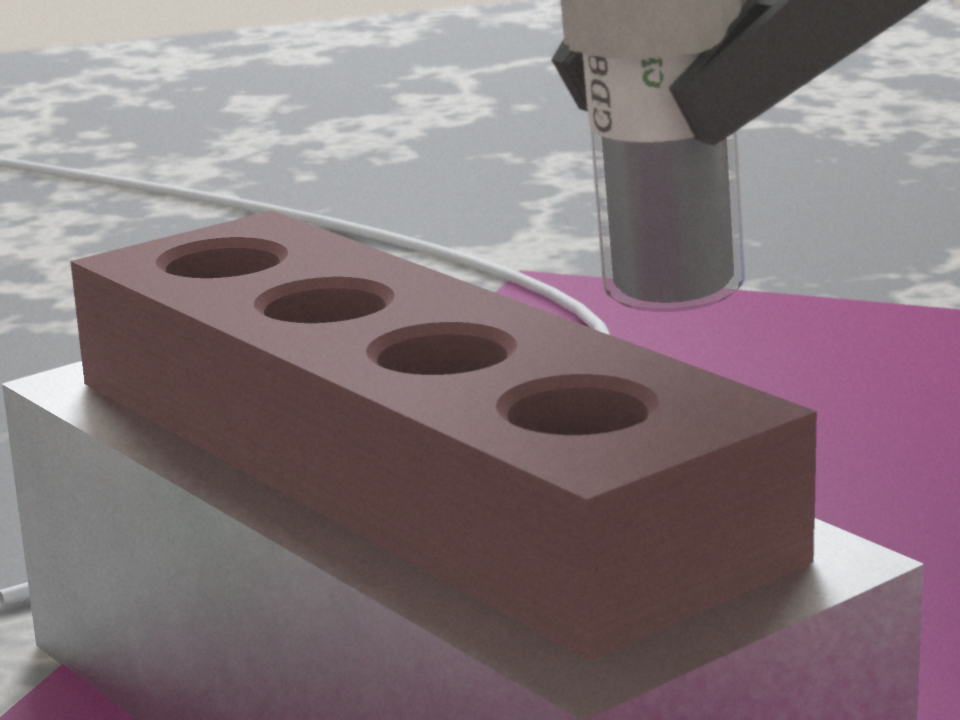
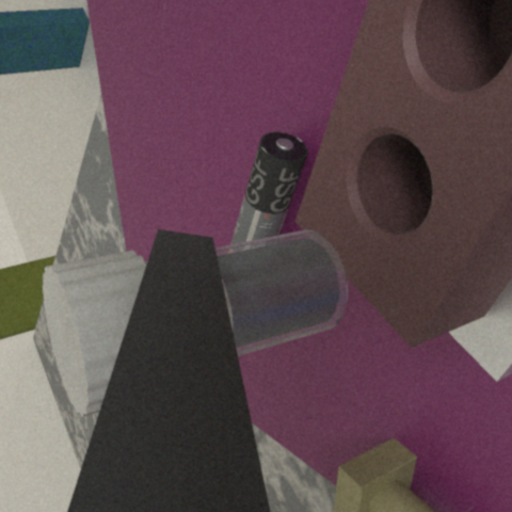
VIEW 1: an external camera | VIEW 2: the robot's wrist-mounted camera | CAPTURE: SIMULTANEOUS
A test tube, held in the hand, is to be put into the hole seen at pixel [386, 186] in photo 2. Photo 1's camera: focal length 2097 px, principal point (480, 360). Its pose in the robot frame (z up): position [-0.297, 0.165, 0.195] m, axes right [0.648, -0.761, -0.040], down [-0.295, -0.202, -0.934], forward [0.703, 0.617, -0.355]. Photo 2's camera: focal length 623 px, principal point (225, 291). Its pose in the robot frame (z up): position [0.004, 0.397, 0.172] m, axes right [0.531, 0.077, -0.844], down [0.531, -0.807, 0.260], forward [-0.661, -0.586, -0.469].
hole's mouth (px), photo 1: (577, 403)
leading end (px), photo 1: (674, 287)
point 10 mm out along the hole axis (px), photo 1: (575, 339)
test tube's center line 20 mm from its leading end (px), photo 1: (665, 152)
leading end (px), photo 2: (318, 279)
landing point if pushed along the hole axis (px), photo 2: (388, 256)
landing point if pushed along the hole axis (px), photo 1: (675, 413)
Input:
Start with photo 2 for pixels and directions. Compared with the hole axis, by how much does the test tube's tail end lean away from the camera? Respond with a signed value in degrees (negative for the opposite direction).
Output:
+3
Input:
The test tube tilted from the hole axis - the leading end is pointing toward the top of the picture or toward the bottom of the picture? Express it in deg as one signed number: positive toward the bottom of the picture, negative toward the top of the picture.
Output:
+3
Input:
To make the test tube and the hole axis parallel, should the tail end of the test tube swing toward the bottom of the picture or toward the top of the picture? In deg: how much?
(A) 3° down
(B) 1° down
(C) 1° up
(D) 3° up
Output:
A
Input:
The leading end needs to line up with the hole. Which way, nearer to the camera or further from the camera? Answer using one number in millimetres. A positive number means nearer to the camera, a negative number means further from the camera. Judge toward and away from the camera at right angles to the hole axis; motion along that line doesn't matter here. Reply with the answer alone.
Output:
+4.8
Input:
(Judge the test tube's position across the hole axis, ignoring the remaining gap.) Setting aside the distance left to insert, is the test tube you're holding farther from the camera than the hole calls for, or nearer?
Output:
Farther
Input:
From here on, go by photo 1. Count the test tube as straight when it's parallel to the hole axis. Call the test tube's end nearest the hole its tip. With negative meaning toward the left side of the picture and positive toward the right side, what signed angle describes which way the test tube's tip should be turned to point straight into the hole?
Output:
-3°
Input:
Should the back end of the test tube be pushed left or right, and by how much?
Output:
Right, 3°
